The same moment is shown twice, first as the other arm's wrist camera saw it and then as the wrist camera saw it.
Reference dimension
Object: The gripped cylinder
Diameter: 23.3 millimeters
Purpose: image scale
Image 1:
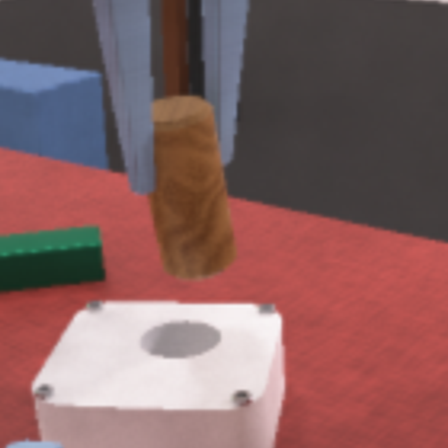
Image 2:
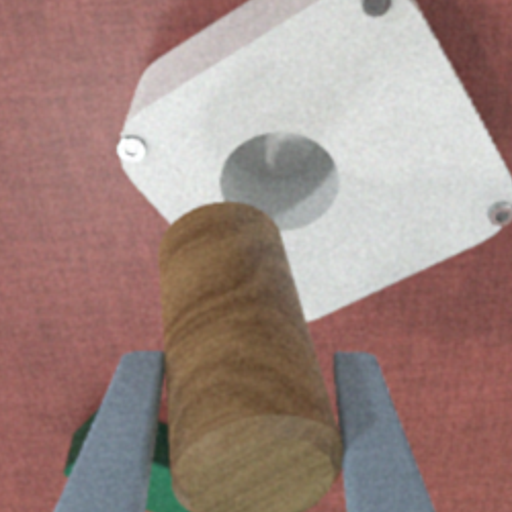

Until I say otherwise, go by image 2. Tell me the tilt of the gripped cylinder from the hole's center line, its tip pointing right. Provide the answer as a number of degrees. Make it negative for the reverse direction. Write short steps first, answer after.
Tip at [220, 245]
50 mm back along its center line: [260, 479]
If it were straight, that would be at [200, 483]
The difference has a component of 60.1 px right
At about 7.6 px/mm, that's 60.1 / 7.6 = 7.9 mm
Its back end leans asin(7.9 / 50) = 9° that way, so its tip points left
So: -9
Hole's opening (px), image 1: [180, 338]
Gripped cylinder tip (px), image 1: [200, 263]
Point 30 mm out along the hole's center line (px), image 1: [172, 247]
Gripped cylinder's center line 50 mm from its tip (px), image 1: [172, 111]
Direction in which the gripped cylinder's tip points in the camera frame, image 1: [0.05, 0.88, 0.48]
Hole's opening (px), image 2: [279, 183]
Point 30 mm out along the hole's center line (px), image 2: [282, 277]
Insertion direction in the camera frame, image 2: [-0.01, -0.56, 0.83]
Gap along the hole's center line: 20.8 mm
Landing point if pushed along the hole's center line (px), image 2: [225, 184]
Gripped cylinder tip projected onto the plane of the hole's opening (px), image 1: [205, 325]
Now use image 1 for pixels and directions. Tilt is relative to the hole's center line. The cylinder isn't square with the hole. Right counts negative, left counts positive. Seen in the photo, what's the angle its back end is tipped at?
7°
